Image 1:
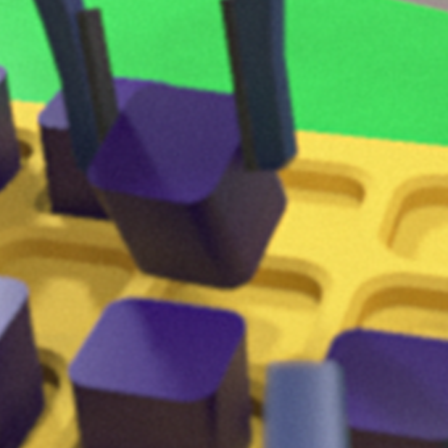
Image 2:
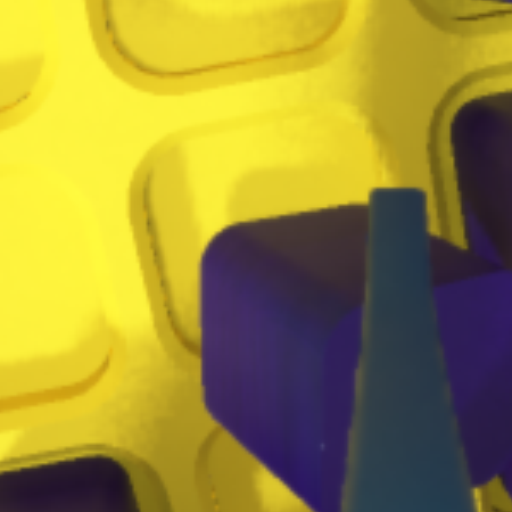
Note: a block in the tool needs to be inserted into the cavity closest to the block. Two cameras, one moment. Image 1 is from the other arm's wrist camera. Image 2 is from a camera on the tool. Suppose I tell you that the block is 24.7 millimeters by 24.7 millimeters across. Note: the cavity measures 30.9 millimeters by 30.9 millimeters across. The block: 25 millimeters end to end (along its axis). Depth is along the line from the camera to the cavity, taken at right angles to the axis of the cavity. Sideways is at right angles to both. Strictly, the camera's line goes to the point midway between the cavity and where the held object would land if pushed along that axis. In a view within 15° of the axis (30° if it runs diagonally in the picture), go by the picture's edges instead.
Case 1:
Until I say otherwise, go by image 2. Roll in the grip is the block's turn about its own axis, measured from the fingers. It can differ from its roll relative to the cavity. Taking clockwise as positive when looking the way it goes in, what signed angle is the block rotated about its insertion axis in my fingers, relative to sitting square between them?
5.7°

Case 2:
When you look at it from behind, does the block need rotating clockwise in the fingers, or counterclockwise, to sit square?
counterclockwise

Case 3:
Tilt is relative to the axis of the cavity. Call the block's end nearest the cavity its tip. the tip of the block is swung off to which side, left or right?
left

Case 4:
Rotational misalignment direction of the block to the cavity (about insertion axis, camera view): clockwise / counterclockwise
clockwise

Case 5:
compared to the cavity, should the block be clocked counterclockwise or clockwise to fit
counterclockwise

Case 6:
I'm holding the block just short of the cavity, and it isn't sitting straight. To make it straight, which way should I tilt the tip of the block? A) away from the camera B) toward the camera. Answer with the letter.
A

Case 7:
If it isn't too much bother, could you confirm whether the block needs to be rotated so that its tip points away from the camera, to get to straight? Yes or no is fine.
Yes

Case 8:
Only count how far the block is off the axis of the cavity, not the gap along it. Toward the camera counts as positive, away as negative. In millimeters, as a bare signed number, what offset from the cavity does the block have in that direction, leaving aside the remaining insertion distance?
-3.5
